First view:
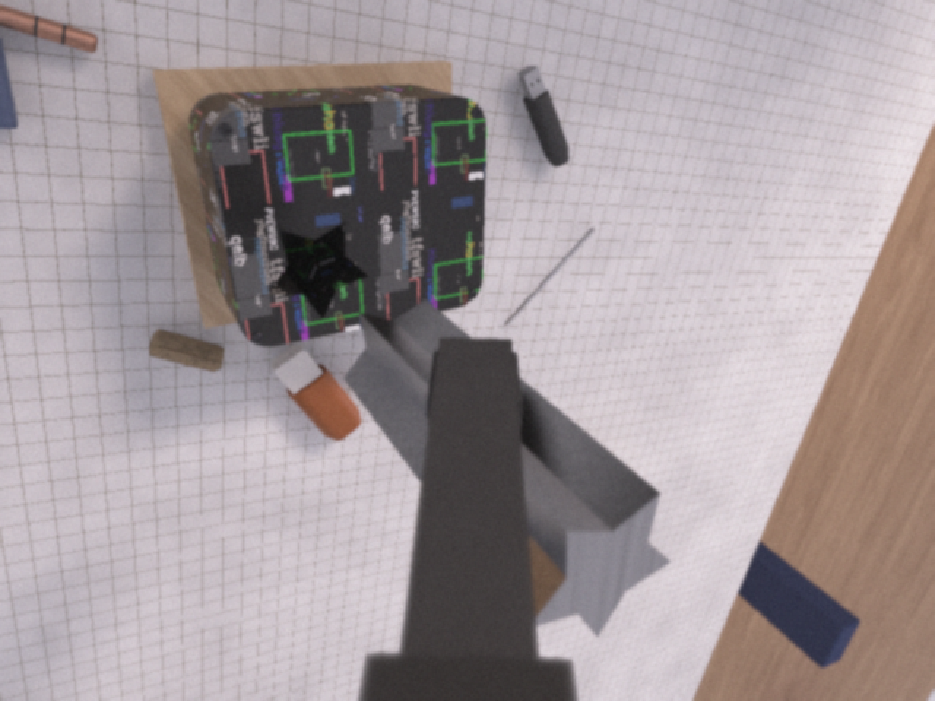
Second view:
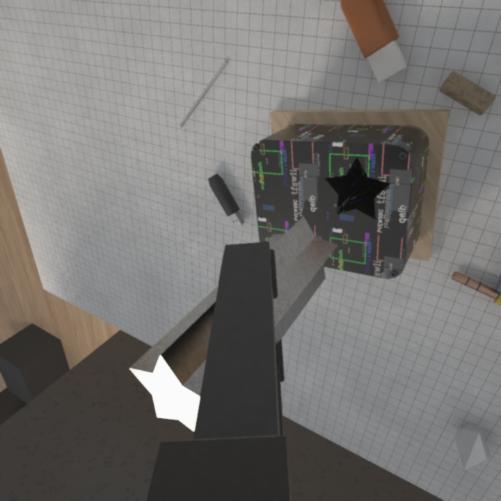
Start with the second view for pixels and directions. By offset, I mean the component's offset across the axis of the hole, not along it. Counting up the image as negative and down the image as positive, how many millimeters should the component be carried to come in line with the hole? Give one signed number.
-1 mm
